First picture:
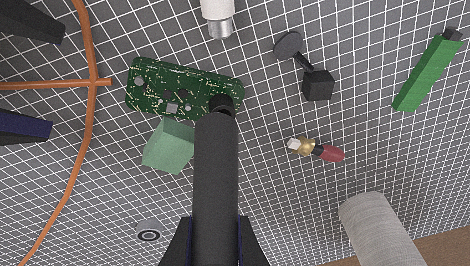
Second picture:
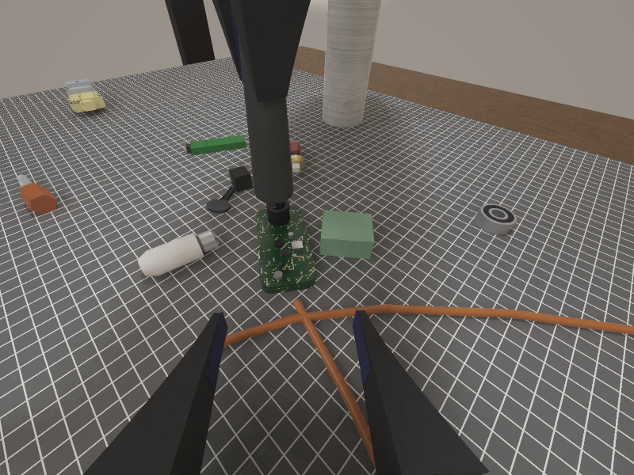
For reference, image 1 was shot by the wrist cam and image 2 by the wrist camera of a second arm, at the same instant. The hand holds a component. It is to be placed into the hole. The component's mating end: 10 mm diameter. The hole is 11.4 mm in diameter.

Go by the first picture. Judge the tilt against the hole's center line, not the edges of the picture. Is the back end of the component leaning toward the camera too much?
Yes
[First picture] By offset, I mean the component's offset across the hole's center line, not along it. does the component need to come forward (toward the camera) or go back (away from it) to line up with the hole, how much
back, 4.2 mm
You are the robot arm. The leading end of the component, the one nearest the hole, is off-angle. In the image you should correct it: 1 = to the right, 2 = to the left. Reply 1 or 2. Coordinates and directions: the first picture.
2
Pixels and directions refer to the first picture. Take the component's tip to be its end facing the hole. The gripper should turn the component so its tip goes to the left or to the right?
So the tip goes to the left.
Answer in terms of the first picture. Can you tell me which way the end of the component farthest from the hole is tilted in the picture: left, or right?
Left
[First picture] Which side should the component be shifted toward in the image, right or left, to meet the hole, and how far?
Right, 4.3 mm
